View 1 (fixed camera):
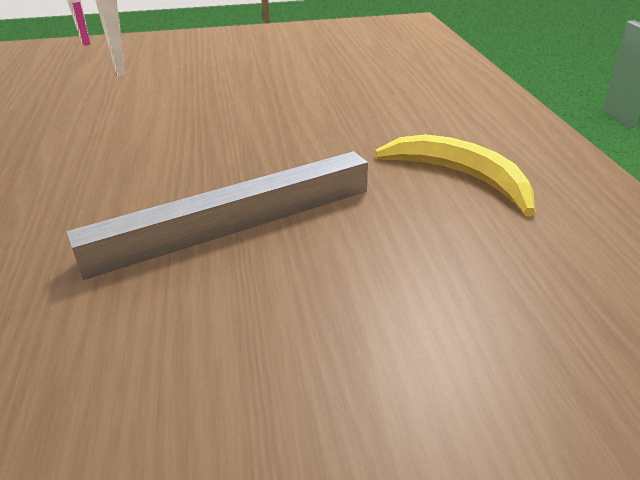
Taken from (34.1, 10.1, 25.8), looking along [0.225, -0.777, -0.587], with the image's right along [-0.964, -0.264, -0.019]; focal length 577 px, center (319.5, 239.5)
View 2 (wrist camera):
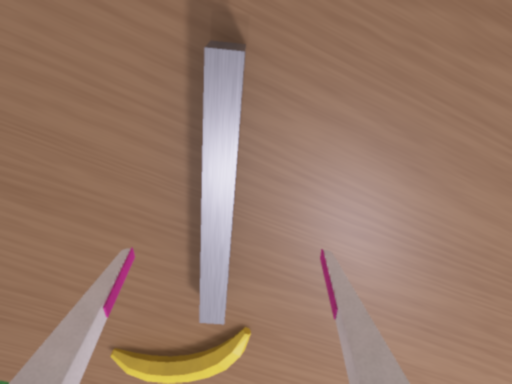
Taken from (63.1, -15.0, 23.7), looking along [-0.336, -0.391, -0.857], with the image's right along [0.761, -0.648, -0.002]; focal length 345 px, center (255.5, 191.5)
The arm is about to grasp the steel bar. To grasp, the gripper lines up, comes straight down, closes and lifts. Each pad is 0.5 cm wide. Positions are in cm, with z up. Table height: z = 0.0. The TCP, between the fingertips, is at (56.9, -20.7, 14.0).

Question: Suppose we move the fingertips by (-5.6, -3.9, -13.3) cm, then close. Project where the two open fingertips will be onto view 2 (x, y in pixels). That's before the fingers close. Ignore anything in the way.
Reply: (178, 204) and (264, 204)

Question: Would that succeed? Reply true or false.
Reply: true
